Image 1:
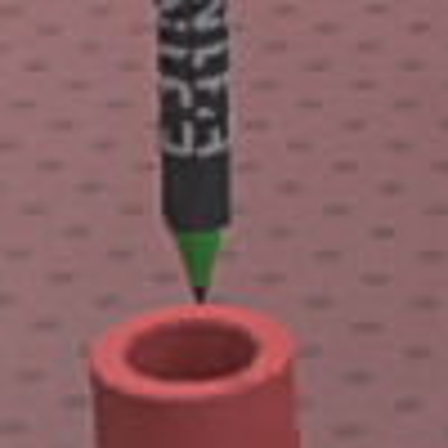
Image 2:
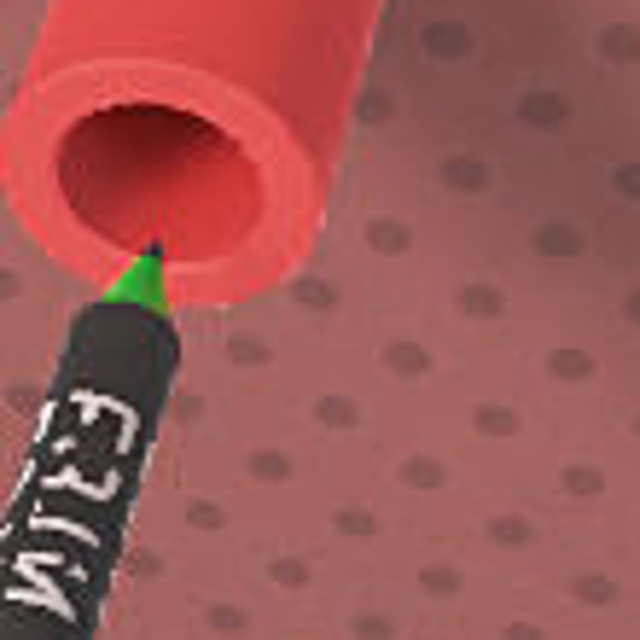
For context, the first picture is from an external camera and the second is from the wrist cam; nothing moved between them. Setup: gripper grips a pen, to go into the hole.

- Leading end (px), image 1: (200, 303)
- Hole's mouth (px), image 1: (192, 350)
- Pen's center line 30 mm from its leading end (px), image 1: (192, 51)
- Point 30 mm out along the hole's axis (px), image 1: (177, 105)
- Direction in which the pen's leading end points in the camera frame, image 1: [0.03, 0.89, 0.46]
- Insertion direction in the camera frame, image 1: [0.05, 0.87, 0.50]
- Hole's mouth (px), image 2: (158, 189)
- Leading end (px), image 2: (156, 245)
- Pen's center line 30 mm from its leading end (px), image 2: (57, 551)
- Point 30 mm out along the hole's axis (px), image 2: (56, 498)
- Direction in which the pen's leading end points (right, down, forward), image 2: [0.16, -0.66, 0.73]
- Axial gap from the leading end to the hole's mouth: 6 mm
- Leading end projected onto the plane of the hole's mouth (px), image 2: (175, 189)
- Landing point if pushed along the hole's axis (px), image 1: (202, 349)

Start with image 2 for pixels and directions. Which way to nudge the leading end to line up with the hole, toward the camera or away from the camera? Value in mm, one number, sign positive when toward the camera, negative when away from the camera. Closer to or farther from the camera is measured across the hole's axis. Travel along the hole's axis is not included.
-1

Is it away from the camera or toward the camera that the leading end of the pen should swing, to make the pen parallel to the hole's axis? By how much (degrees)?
Toward, 2.6°

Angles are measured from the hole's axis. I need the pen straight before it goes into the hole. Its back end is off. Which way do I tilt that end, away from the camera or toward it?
Away from the camera.
